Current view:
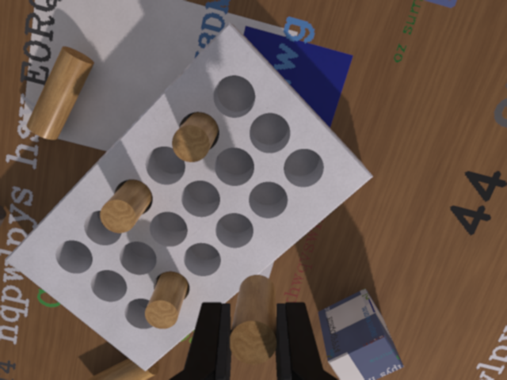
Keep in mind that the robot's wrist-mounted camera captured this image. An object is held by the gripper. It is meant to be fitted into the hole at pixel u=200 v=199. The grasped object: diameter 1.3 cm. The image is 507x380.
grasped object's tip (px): (257, 292)
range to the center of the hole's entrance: 18.4 cm
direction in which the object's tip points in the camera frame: [0.04, -0.16, 0.99]
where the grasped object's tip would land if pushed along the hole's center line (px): (258, 252)
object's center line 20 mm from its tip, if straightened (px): (256, 326)
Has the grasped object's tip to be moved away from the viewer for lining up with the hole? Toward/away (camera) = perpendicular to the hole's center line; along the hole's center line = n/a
no
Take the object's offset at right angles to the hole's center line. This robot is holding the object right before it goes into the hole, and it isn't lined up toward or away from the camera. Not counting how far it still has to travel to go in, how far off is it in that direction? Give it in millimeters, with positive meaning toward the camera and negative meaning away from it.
-19.1 mm
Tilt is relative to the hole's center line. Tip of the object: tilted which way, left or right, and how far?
3° to the right
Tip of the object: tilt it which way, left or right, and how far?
3° to the left
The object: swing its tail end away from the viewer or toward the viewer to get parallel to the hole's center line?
away
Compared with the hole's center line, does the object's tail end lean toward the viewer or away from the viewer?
toward
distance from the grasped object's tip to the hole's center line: 33.1 mm
